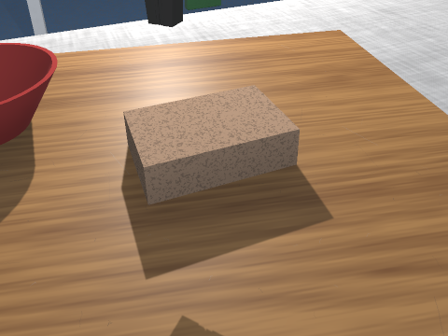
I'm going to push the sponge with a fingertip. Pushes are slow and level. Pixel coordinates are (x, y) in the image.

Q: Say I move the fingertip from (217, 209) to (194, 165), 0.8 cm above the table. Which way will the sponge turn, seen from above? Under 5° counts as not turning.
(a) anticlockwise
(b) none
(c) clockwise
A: c
